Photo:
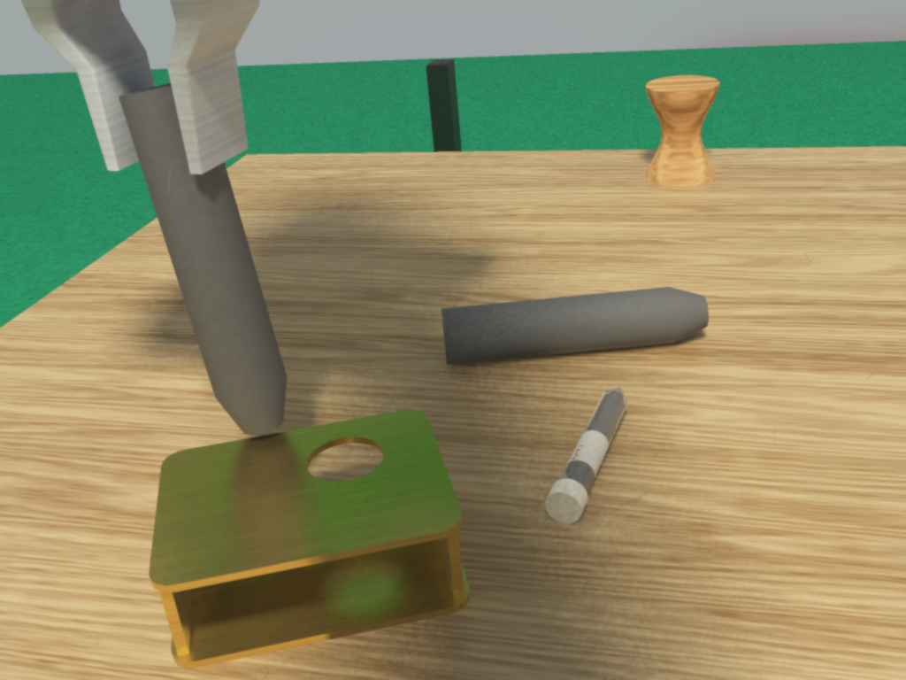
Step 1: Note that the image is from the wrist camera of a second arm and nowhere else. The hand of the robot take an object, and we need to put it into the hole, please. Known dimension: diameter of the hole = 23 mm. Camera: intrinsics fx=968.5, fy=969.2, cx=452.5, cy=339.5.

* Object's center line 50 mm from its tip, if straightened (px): [233, 279]
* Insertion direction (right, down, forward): [0.09, 0.89, 0.46]
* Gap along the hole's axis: 2.4 mm
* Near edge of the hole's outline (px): [350, 479]
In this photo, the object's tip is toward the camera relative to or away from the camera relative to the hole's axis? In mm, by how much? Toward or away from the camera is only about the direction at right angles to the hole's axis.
Away, 24.1 mm
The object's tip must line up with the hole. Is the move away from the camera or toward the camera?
Toward
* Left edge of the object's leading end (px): [242, 431]
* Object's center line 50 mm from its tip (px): [217, 275]
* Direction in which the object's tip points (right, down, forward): [0.21, 0.92, 0.34]
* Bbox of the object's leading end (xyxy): [242, 415, 283, 435]
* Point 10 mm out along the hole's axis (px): [340, 429]
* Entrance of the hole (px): [345, 458]
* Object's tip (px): [263, 425]
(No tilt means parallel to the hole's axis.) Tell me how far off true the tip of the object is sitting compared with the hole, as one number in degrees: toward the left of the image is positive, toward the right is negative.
-5.3°
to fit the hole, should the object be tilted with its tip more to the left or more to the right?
left
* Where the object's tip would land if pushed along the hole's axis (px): [264, 431]
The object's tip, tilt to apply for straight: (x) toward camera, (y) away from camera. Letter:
y
